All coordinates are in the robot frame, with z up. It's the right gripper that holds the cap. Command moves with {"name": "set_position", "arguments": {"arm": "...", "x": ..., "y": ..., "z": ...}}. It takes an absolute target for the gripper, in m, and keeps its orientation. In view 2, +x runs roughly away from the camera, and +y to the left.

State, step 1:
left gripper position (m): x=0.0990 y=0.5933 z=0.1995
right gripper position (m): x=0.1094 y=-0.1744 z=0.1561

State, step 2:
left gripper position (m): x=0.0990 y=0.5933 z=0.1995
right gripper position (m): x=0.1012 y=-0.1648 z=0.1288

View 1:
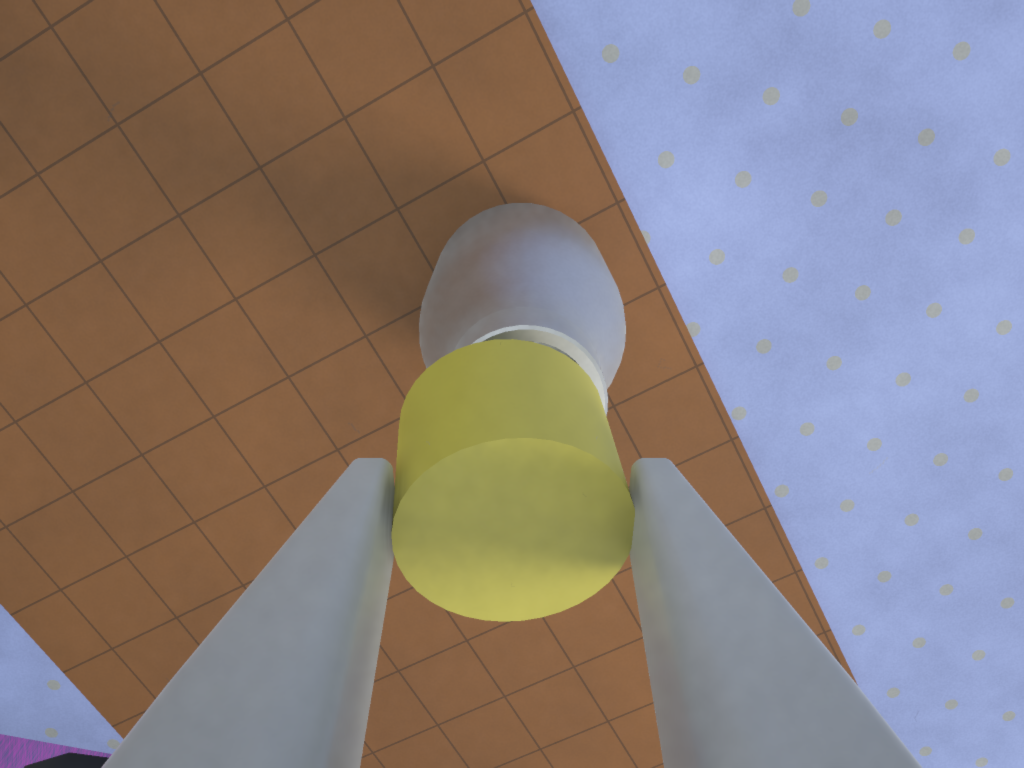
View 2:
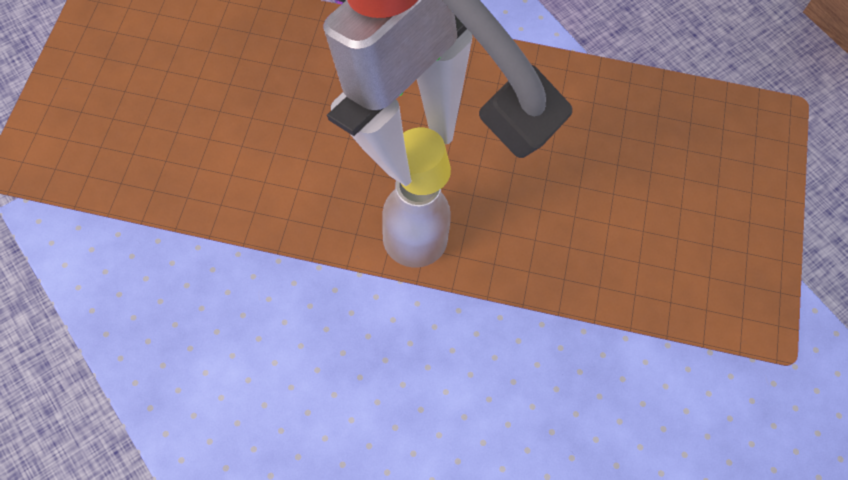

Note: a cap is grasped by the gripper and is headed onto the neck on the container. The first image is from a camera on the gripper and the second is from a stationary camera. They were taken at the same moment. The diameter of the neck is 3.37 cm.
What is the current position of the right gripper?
x=0.1012 y=-0.1648 z=0.1288
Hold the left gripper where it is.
{"name": "set_position", "arguments": {"arm": "left", "x": 0.0990, "y": 0.5933, "z": 0.1995}}
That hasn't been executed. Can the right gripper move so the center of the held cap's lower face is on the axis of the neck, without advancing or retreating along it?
{"name": "set_position", "arguments": {"arm": "right", "x": 0.0993, "y": -0.1603, "z": 0.1288}}
